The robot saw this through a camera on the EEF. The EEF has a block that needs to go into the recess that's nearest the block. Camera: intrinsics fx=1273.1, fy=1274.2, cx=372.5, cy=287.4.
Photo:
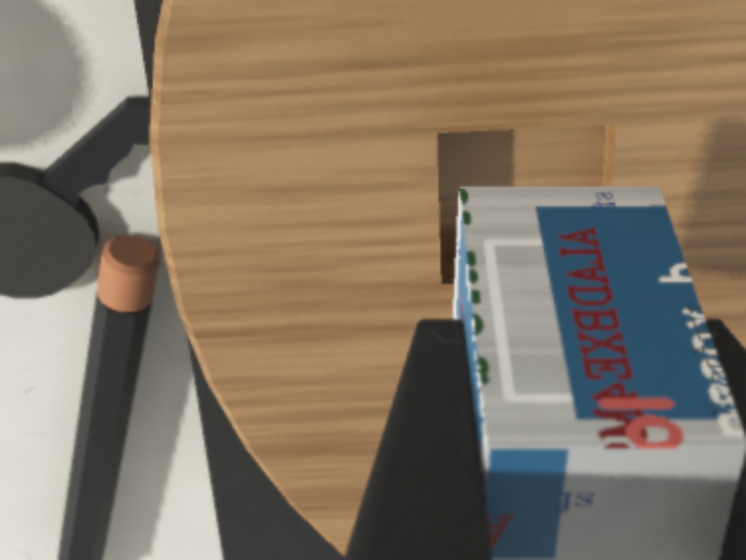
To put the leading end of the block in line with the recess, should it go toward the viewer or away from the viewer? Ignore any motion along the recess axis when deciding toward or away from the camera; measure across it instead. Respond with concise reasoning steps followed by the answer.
Tip at (550, 266), recess at (525, 207)
Gap along the axis ≈ 22.3 mm
Pushed straight in, it lands at (528, 170)
Its miss has a component of 34.8 px toward the viewer
Scale that way ≈ 7.09 px/mm
Offset = 34.8 / 7.09 = 4.9 mm
Answer: away

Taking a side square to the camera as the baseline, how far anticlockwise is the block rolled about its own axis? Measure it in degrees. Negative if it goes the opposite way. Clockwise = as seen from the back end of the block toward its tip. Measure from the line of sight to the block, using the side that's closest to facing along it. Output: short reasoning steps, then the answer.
Across its tip, its midline runs from (455, 266) to (646, 266)
Square to the camera, that would run from (457, 284) to (646, 247)
So it's rolled about 14° clockwise
Answer: -14

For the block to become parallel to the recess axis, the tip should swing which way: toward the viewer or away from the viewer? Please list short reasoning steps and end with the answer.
If it were straight, the block would be seen about 33° from end-on
It's seen about 37° from end-on
Its back end leans 37 - 33 = 4° away from the viewer, so its tip points toward the viewer
Answer: away

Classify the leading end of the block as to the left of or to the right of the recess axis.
right

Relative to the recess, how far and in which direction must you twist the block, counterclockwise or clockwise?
Twist it 3° counterclockwise.

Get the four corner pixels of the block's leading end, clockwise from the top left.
(459, 185), (659, 185), (634, 340), (451, 340)

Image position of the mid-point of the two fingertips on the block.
(565, 348)

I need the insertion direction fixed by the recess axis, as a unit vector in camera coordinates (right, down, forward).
[0.00, -0.54, 0.84]

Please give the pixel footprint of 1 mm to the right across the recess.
8.1

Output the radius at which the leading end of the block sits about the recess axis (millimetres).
5.1 mm
